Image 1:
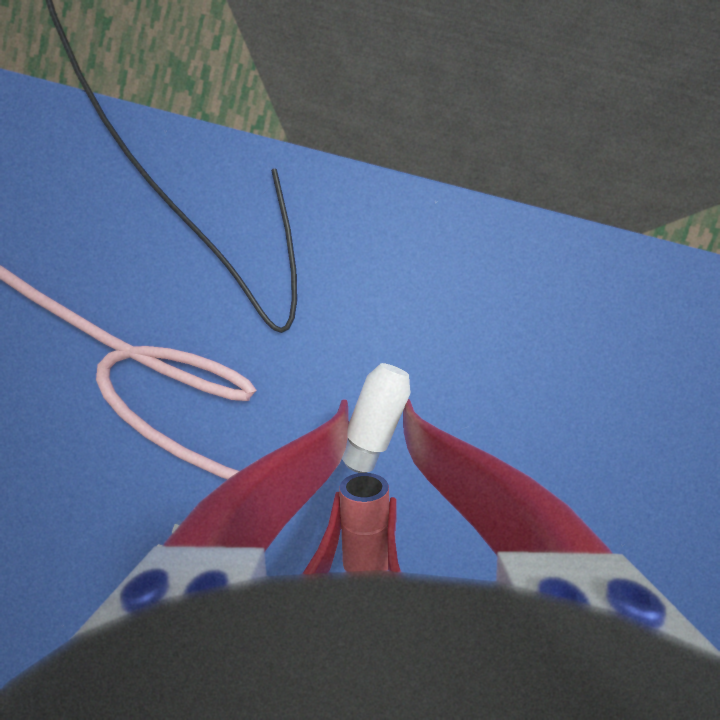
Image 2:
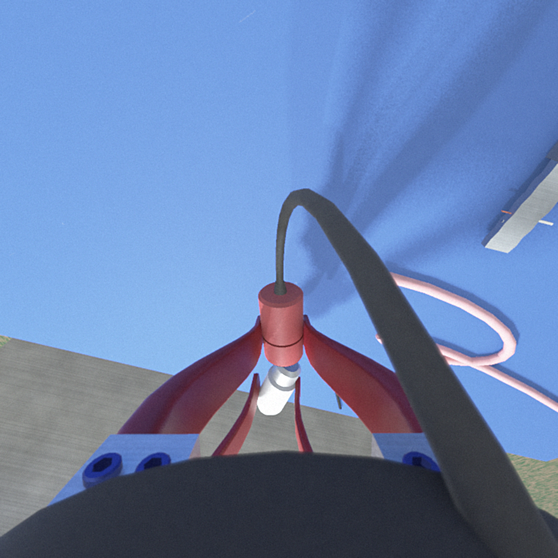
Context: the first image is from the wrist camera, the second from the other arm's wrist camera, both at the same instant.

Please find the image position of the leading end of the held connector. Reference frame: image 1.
(356,465)
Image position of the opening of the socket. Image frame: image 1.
(364,486)
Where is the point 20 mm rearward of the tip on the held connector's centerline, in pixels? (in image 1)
(371,427)
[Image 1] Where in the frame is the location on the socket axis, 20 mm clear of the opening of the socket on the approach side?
(363,446)
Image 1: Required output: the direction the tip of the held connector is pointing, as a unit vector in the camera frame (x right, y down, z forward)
[-0.34, 0.92, 0.21]
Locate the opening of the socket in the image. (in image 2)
(283,351)
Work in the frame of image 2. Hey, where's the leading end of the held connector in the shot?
(290,363)
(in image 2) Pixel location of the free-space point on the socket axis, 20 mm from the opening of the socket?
(285,373)
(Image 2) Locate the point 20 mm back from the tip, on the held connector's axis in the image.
(279,382)
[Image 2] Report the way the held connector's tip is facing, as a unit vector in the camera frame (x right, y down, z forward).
[0.31, -0.79, -0.53]
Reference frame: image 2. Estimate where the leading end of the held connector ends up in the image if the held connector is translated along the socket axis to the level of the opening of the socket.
(289,351)
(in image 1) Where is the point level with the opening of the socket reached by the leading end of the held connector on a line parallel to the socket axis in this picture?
(356,486)
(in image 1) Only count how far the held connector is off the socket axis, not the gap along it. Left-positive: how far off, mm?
3.5 mm
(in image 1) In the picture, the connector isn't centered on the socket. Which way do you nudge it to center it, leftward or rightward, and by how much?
Rightward, 3.5 mm
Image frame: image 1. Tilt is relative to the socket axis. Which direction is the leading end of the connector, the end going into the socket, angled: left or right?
left
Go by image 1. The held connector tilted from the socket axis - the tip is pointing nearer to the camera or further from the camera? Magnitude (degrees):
Further, 1°
